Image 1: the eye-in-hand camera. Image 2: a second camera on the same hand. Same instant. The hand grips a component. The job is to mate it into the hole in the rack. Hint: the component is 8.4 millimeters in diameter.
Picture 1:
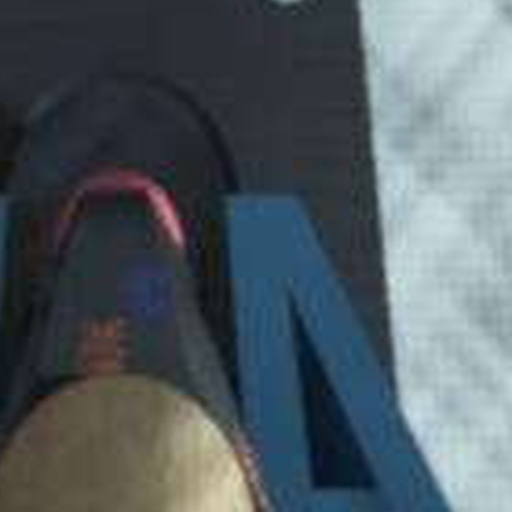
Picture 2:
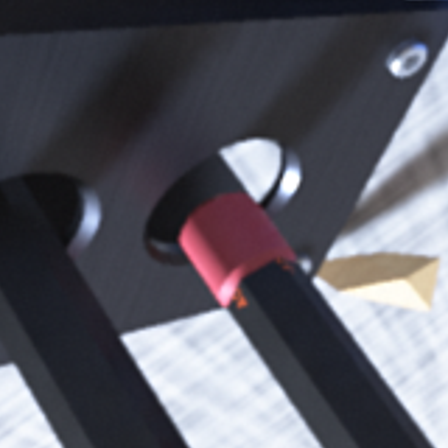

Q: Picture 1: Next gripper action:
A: It's lined up and straight, so guide it straight in.
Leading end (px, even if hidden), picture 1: (117, 237)
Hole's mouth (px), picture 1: (116, 205)
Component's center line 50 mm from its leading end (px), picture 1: (117, 361)
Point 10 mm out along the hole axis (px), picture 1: (116, 218)
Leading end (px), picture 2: (214, 215)
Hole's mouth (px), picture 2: (223, 204)
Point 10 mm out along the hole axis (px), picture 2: (275, 276)
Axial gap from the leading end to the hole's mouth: 1.2 mm
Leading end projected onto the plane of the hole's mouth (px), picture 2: (208, 207)
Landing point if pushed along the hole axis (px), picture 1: (117, 235)

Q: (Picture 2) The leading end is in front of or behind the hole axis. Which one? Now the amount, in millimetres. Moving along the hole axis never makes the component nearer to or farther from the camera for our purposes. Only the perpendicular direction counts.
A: In front, 1.2 mm

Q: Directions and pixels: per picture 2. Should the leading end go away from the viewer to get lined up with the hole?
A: Yes
